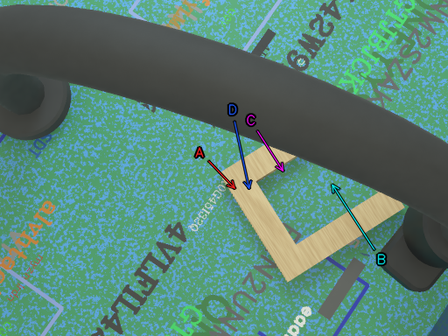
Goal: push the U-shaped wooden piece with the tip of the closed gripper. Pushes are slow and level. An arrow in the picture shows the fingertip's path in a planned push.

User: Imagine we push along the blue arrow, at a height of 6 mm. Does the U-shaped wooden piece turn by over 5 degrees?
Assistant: Yes.
